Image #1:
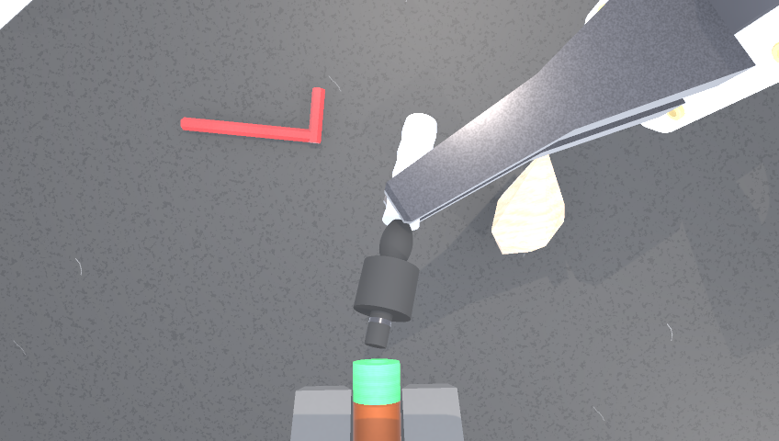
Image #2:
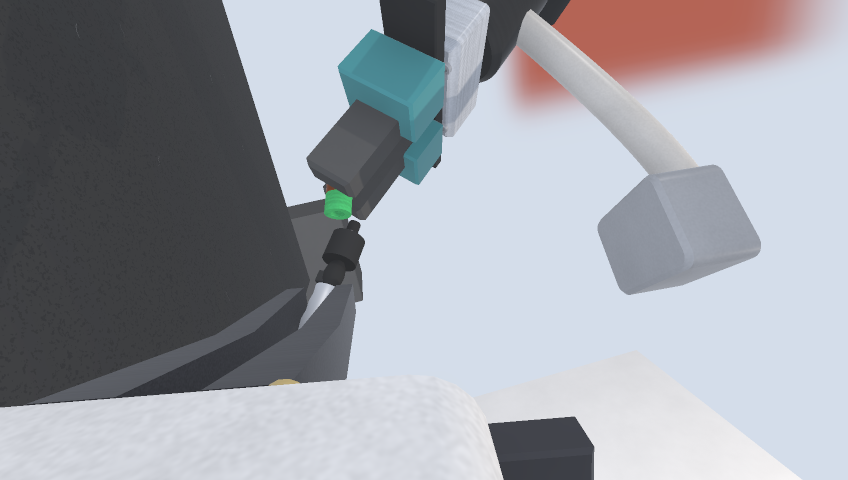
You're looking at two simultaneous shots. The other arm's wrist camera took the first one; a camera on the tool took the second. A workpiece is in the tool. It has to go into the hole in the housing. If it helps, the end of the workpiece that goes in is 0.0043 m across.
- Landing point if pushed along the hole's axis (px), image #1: (375, 366)
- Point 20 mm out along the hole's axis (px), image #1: (375, 262)
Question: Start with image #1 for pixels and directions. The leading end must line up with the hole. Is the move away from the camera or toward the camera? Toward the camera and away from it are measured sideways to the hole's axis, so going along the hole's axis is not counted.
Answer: Away
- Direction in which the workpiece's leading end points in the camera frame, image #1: [-0.20, 0.90, -0.39]
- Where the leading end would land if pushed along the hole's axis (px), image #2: (355, 213)
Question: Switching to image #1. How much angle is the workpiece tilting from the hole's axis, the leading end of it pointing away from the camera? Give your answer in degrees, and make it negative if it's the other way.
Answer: -14.0
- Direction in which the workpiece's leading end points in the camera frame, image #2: [0.23, -0.82, 0.53]
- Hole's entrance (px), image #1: (376, 361)
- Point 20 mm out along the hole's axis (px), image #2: (333, 268)
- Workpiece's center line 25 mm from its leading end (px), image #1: (399, 227)
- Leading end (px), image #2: (355, 223)
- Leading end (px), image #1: (375, 346)
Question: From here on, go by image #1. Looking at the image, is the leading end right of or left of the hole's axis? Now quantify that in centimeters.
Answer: 0.02 cm left
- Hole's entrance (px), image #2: (337, 214)
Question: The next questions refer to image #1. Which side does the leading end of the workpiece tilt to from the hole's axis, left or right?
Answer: Left
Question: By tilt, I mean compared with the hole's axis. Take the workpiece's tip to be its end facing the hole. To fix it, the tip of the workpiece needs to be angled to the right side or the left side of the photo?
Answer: It needs to be angled to the right side.
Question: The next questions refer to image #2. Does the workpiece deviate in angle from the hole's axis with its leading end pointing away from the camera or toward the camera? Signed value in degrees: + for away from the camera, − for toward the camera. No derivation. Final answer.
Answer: 9.3
